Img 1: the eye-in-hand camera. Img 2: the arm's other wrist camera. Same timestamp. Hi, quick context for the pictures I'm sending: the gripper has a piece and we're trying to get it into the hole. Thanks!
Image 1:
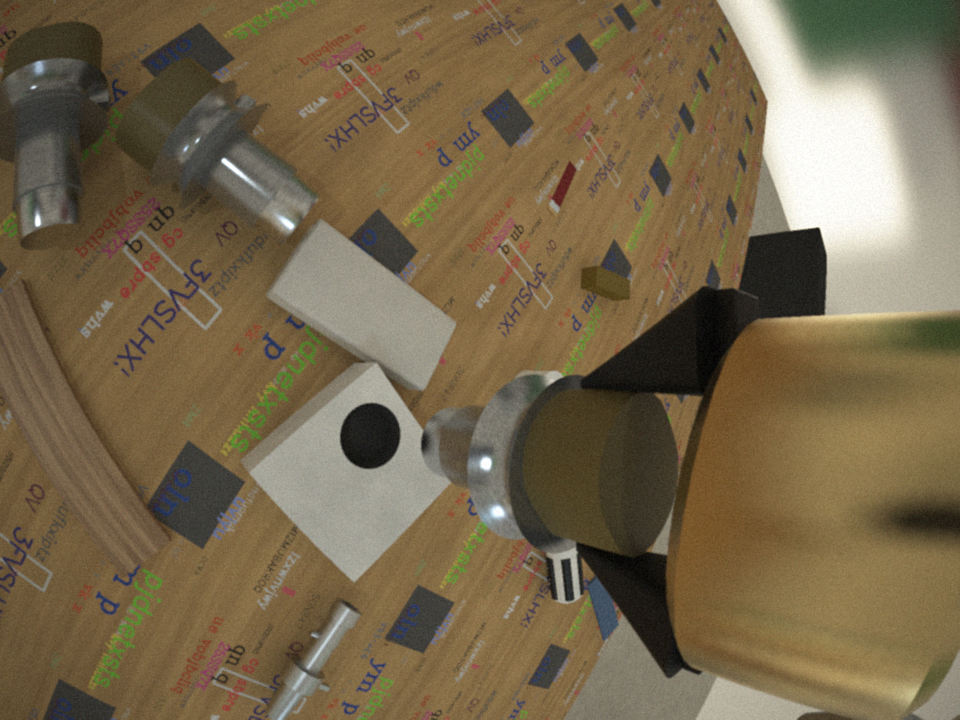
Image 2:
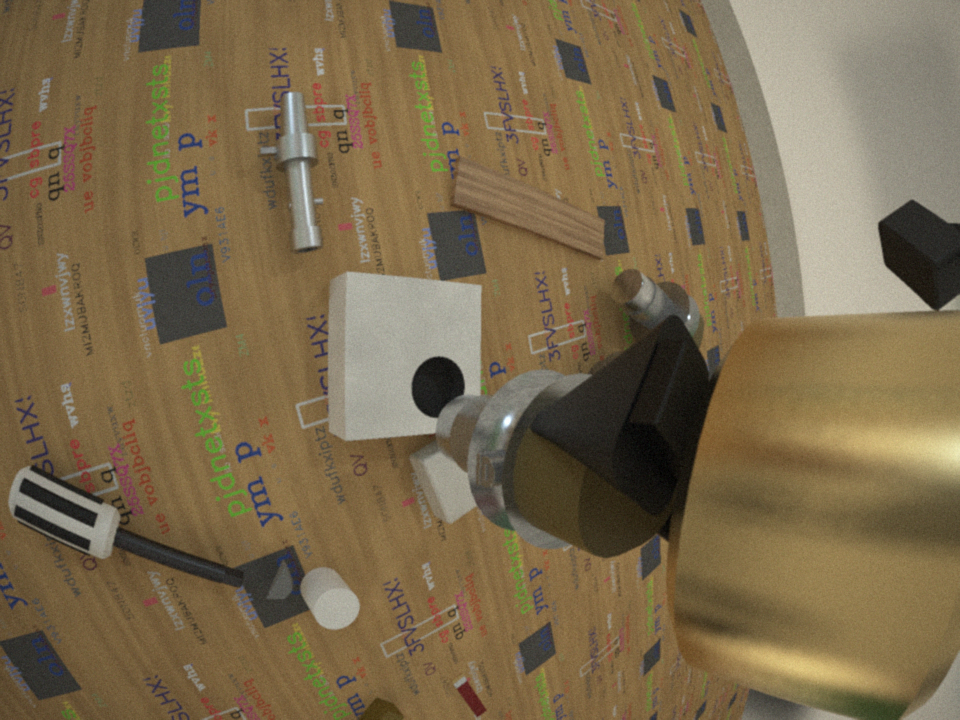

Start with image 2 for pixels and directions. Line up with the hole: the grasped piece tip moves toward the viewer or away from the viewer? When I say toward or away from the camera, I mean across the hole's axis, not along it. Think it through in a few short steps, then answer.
Image 2: leading end at [464, 428], hole at [439, 387]
Image 1: leading end at [449, 442], hole at [371, 436]
Let g be the gap along the axis, d the offset away from image 2's camera, and s the offset downward in image 2
s ≈ 16.9 mm
In image 2 it looks 13.1 mm out along the axis: 0.51 g + 0.86 d - 0.06 s = 13.1
In image 1 it looks 32.1 mm out along the axis: 0.43 g - 0.64 d + 0.64 s = 32.1
Solving: g = 39.3 mm, d = -6.9 mm
Answer: Away
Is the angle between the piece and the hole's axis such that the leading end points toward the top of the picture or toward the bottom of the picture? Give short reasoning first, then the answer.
Leading end at [464, 428]
50 mm back along its center line: [542, 454]
If it were straight, that would be at [545, 447]
The difference has a component of 6.5 px toward the bottom of the picture
At about 2.89 px/mm, that's 6.5 / 2.89 = 2.2 mm
Its tail end leans asin(2.2 / 50) = 3° that way, so its leading end points toward the top of the picture
Answer: Up
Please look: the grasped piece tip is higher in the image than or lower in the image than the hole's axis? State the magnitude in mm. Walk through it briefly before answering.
Leading end at [464, 428], hole at [439, 387]
Gap along the axis ≈ 39.4 mm
Pushed straight in, it lands at [421, 417]
Its miss has a component of 33.3 px toward the bottom of the picture
Scale that way ≈ 1.97 px/mm
Offset = 33.3 / 1.97 = 16.9 mm
Answer: Lower, 16.9 mm
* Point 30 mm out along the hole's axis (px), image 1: [400, 445]
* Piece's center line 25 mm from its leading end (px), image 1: [488, 450]
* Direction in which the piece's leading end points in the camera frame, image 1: [-0.66, 0.01, 0.75]
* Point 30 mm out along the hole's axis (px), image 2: [472, 391]
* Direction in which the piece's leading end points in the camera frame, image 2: [-0.57, -0.07, 0.82]
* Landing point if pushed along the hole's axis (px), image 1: [404, 431]
